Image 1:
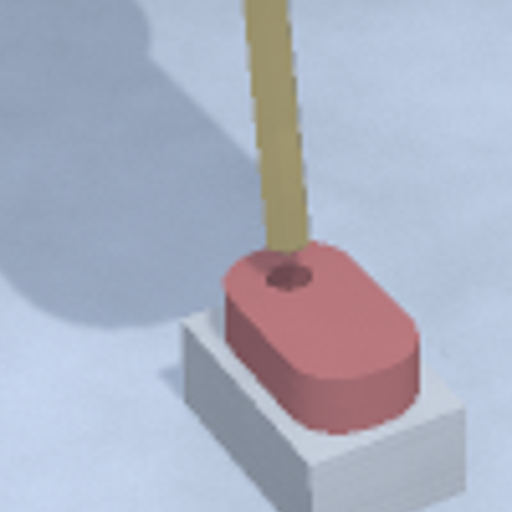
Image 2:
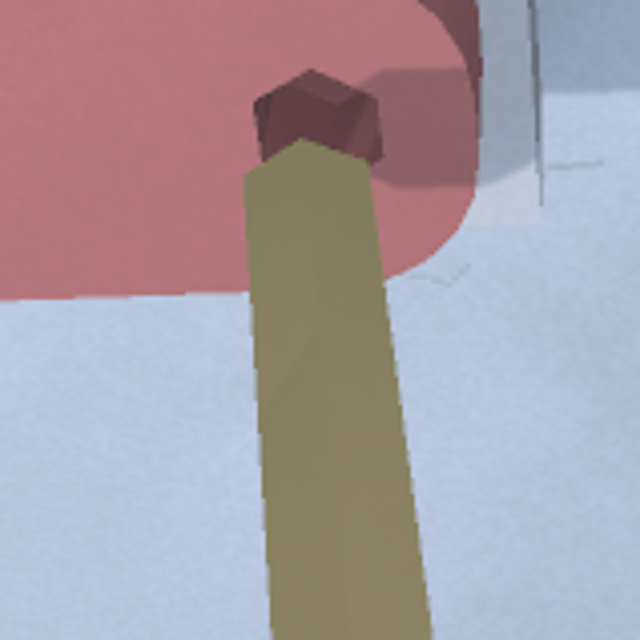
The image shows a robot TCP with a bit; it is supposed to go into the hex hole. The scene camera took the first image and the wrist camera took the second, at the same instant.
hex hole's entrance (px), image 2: (318, 130)
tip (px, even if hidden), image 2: (309, 194)
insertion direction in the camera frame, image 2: [-0.08, -0.63, 0.77]
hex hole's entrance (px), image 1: (289, 276)
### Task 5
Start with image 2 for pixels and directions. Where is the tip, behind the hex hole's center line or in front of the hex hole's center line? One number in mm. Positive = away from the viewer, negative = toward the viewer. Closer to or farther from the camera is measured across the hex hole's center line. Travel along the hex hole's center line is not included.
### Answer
0.1
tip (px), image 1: (289, 243)
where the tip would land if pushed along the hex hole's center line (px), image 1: (289, 277)
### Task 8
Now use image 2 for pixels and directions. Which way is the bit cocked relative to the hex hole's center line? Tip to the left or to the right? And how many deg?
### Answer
left, 7.1°
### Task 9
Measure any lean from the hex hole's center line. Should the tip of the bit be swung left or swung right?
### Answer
It should be swung right.
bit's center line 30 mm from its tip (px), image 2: (344, 538)
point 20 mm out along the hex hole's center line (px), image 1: (286, 177)
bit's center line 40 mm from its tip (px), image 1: (268, 26)
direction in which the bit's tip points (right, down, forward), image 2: [-0.21, -0.62, 0.76]
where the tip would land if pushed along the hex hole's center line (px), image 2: (318, 131)
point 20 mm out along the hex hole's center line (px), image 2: (292, 332)
